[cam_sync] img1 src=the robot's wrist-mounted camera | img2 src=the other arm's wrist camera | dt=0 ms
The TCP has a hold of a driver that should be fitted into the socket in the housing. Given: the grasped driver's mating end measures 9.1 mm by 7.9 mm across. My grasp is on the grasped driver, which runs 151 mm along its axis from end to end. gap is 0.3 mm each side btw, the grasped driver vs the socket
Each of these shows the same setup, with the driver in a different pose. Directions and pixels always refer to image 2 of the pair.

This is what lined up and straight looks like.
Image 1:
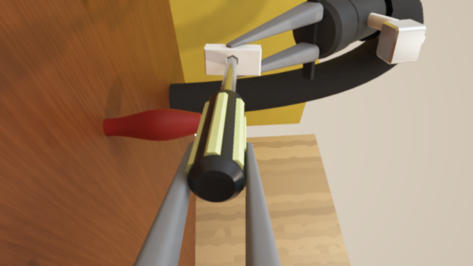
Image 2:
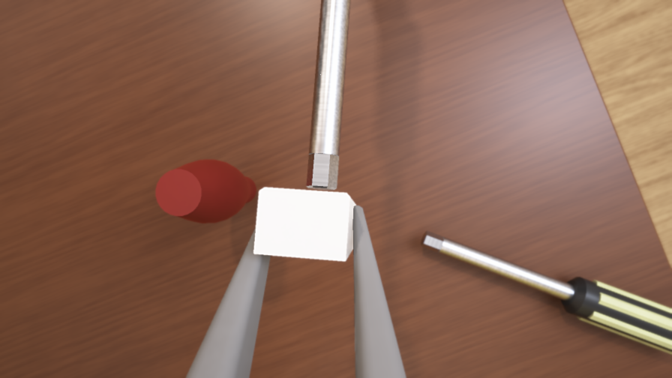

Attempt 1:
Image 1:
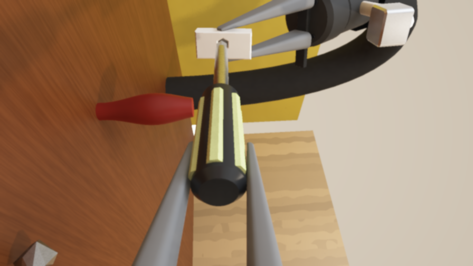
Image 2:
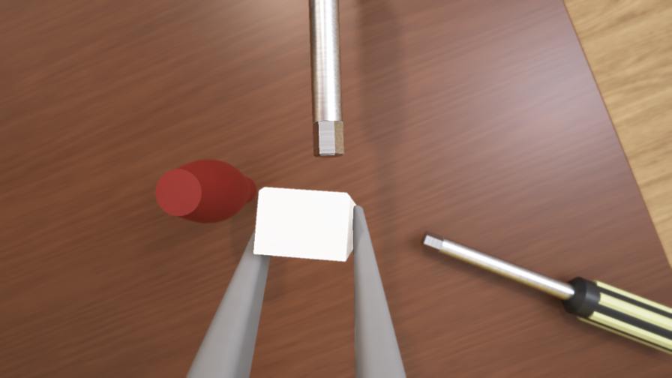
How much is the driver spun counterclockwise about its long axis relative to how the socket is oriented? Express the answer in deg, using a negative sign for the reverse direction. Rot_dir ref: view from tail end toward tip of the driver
0
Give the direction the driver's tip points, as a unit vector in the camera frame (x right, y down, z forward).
[0.03, 1.00, -0.03]
